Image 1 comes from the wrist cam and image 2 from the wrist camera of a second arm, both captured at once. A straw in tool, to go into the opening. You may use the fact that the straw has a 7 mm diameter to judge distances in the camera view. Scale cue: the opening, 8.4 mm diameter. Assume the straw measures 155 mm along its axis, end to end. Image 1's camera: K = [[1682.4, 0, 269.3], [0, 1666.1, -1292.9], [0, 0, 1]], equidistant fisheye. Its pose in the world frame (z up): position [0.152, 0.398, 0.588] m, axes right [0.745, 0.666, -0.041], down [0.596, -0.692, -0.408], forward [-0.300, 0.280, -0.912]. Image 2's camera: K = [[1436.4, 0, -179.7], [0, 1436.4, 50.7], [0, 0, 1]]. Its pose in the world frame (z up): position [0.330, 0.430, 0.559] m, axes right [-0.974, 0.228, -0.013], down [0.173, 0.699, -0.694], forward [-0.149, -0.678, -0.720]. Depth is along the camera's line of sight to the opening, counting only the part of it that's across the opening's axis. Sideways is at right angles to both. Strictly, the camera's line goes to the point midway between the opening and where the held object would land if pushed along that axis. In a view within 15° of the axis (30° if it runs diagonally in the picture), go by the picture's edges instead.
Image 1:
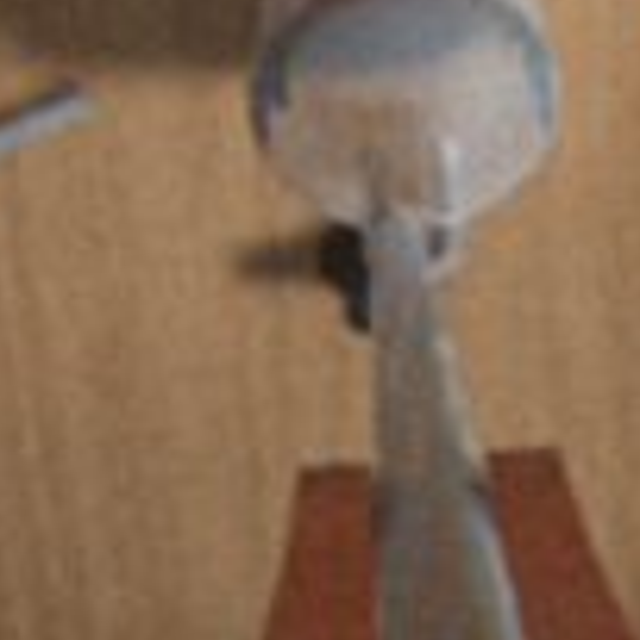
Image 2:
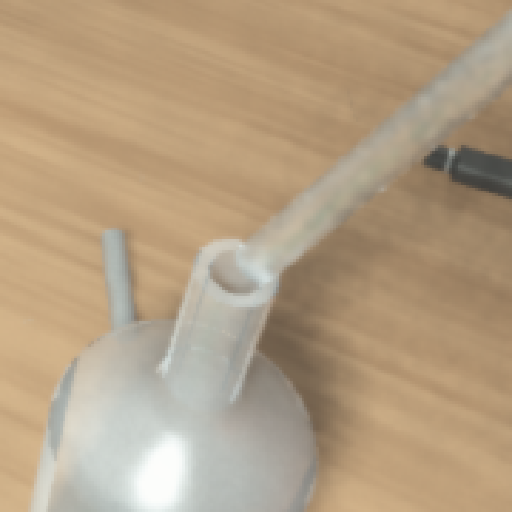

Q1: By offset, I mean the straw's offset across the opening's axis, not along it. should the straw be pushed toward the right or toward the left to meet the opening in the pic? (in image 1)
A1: toward the right
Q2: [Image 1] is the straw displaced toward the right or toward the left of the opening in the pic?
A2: toward the left
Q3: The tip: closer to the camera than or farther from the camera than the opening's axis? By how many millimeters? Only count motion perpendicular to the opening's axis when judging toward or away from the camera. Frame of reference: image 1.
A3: 2 mm closer
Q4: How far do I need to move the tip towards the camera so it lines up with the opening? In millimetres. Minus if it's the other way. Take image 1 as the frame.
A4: -2
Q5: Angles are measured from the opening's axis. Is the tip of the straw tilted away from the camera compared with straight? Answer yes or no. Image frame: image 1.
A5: yes
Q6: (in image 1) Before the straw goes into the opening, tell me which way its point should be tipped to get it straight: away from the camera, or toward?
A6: Toward
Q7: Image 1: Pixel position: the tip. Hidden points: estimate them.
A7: [396, 238]
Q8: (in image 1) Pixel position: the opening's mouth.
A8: [416, 245]
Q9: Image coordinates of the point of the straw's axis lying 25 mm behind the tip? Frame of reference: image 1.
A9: [400, 271]
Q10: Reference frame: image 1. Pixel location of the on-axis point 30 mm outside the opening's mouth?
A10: [425, 354]
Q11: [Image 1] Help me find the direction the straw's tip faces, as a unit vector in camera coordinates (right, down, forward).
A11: [0.05, 0.68, 0.74]
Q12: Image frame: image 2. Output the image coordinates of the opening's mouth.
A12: [236, 272]
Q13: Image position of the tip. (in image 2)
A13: [256, 262]
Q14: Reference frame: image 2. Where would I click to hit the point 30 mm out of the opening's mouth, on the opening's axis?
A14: [277, 149]
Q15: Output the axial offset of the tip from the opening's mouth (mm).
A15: 1
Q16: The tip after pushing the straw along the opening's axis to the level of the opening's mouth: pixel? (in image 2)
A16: [254, 267]
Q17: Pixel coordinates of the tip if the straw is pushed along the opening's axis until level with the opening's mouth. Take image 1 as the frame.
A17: [396, 234]
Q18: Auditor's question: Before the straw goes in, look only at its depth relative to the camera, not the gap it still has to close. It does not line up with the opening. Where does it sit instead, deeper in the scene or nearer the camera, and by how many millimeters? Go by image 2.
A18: Deeper in the scene, 2 mm
